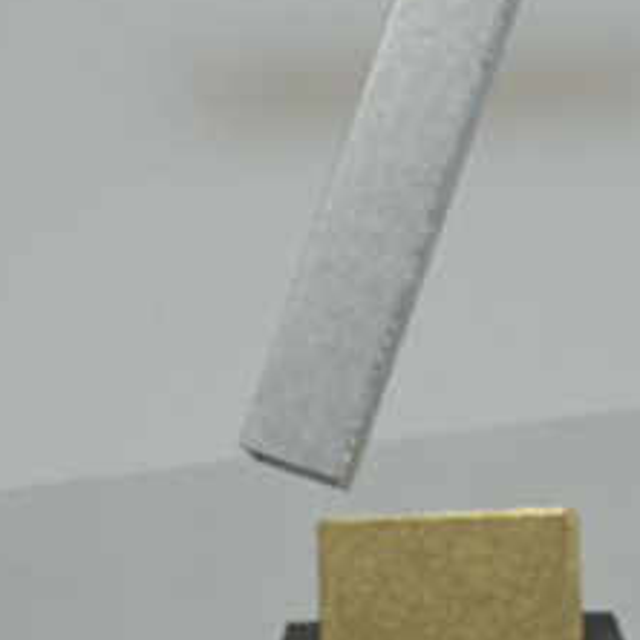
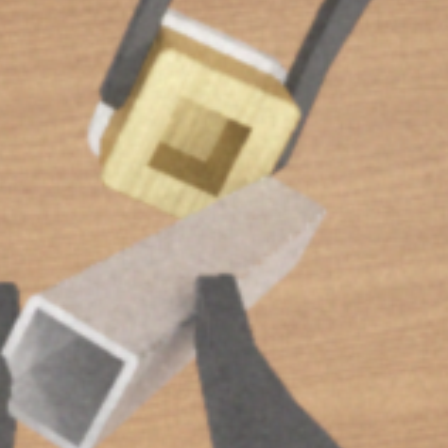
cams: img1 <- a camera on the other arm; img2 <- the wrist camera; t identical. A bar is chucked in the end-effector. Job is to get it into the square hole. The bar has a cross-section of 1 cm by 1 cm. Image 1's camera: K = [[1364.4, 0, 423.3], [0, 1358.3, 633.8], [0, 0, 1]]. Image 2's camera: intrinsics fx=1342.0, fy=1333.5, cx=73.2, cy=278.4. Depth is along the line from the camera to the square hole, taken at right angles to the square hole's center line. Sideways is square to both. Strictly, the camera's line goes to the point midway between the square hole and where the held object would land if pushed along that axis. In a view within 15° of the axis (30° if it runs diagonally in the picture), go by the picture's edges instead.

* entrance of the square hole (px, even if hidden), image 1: (445, 524)
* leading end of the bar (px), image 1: (295, 469)
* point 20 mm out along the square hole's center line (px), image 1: (437, 306)
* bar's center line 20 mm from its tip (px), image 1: (365, 269)
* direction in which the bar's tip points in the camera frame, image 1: [-0.33, 0.94, -0.01]
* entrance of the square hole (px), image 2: (199, 147)
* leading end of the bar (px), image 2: (279, 221)
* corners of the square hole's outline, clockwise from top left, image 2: (181, 95), (253, 128), (217, 198), (145, 166)
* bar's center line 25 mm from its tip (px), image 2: (239, 249)
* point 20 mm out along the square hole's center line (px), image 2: (211, 186)
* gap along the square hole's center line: 6 mm
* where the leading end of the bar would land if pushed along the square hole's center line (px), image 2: (273, 209)
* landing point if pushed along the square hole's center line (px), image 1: (298, 534)

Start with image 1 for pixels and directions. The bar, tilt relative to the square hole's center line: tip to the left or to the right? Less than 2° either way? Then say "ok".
left

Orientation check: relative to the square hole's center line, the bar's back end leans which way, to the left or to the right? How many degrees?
right, 21°

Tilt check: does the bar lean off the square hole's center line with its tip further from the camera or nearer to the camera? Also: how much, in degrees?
further, 1°

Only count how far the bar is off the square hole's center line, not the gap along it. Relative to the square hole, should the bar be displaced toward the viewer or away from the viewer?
Toward the viewer

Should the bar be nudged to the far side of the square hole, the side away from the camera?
No

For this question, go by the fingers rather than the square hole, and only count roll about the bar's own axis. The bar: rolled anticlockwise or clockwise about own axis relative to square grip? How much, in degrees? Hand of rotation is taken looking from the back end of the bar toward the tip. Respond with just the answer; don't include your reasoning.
clockwise, 30°

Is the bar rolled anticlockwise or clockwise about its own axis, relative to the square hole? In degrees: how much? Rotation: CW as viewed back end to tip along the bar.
clockwise, 2°
